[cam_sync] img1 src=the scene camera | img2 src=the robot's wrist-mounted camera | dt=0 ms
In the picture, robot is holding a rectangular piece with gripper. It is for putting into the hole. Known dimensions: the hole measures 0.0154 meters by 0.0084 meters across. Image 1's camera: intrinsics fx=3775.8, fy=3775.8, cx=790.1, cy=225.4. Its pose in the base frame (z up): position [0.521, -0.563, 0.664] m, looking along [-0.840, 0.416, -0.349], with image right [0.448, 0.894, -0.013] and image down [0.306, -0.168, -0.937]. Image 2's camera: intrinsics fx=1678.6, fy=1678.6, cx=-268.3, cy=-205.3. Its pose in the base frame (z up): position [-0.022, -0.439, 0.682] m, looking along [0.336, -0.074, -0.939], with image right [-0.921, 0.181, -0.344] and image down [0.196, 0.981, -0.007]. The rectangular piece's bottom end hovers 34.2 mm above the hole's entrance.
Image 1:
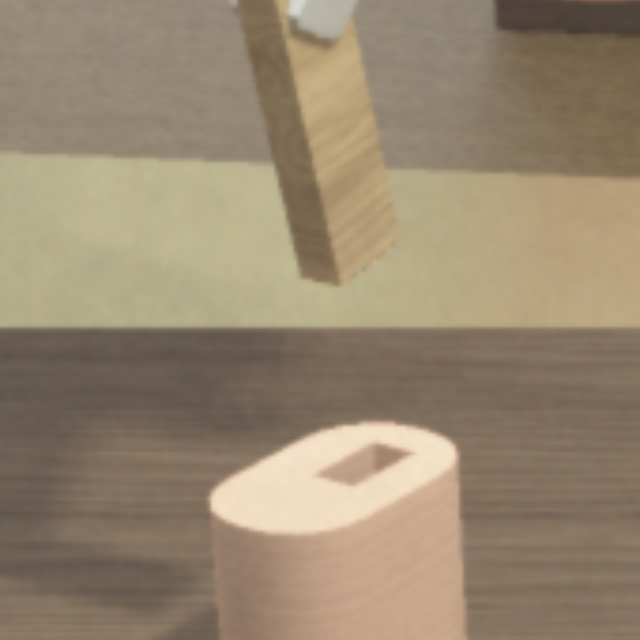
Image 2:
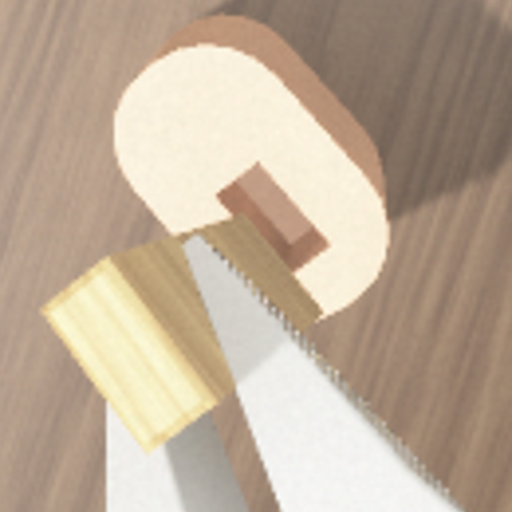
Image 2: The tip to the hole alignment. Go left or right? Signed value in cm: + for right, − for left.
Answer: +0.01
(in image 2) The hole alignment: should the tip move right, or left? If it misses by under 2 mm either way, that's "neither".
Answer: neither
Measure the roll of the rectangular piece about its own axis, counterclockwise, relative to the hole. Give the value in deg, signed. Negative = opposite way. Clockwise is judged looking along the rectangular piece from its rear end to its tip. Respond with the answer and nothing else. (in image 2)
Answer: 0
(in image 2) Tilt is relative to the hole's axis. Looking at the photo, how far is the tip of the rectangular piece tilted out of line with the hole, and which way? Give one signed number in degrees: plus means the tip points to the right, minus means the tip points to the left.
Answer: 6°
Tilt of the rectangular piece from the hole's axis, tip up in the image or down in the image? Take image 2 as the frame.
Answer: Down
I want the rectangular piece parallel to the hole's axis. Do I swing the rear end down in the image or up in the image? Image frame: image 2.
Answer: Down
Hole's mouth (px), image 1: (364, 463)
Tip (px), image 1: (351, 262)
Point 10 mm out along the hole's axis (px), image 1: (360, 405)
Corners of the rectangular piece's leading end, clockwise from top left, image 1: (309, 280), (362, 239), (393, 245), (341, 286)
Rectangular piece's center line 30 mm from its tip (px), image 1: (313, 92)
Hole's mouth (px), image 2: (272, 220)
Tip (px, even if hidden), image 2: (260, 280)
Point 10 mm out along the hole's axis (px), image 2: (269, 236)
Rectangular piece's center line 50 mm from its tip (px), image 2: (182, 323)
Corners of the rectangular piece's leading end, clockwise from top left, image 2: (206, 252), (244, 222), (315, 310), (276, 339)
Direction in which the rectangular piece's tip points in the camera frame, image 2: [0.44, 0.17, 0.88]
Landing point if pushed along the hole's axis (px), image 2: (271, 219)
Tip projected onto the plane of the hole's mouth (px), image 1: (363, 464)
